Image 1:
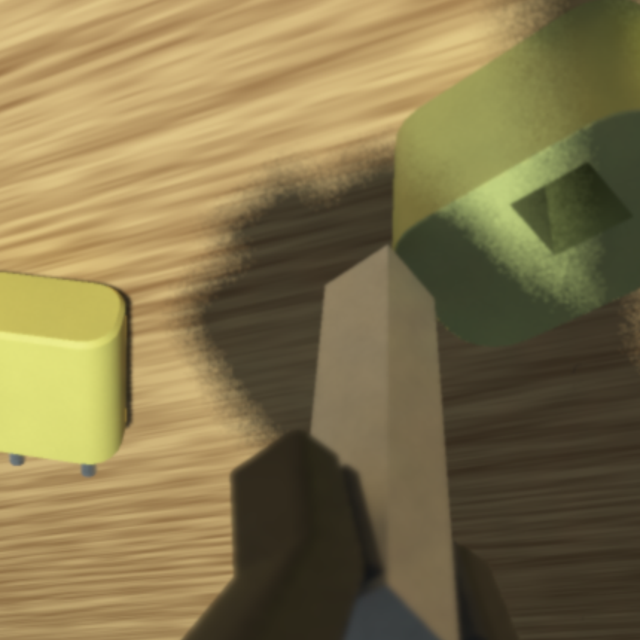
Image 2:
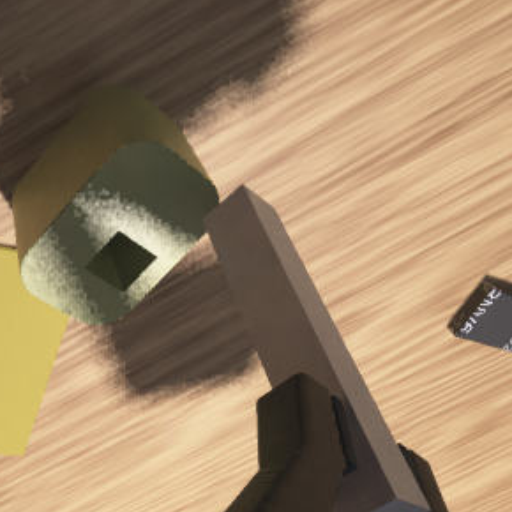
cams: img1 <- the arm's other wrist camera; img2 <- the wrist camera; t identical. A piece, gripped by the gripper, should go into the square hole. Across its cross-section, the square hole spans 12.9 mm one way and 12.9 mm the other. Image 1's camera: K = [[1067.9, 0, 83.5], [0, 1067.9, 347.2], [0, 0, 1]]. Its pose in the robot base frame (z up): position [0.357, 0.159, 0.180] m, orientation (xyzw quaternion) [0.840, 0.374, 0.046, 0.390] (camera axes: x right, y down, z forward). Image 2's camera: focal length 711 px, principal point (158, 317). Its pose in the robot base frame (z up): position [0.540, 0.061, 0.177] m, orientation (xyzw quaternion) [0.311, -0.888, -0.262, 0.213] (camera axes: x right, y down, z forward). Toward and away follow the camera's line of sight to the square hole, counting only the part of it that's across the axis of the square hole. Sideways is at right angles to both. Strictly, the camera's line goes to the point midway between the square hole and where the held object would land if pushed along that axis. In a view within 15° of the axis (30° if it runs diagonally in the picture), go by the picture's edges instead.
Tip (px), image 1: (379, 291)
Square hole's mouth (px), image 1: (570, 210)
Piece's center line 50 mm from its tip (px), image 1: (376, 487)
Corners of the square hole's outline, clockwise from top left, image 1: (509, 204), (588, 161), (633, 216), (554, 256)
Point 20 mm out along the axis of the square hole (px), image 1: (585, 295)
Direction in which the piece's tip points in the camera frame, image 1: [0.23, -0.53, 0.82]
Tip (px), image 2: (238, 213)
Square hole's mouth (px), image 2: (121, 262)
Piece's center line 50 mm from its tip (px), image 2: (321, 391)
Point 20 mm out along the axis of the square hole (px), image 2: (136, 311)
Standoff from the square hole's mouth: 8 mm
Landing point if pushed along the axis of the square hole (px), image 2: (228, 196)
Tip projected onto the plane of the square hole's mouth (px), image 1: (380, 260)

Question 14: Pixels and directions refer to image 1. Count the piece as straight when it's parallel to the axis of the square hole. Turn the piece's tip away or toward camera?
toward

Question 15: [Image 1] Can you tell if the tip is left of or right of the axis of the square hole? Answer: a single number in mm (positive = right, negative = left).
-29

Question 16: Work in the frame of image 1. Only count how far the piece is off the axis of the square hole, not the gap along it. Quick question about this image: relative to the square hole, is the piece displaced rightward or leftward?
It's displaced leftward.

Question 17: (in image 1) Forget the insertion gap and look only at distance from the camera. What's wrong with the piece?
Too far from the camera.

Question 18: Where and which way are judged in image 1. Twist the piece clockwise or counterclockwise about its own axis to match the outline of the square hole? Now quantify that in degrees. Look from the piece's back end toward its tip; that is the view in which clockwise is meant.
0°

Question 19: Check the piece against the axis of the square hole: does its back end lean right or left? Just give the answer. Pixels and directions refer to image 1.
Right

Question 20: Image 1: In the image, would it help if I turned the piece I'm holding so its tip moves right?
Yes
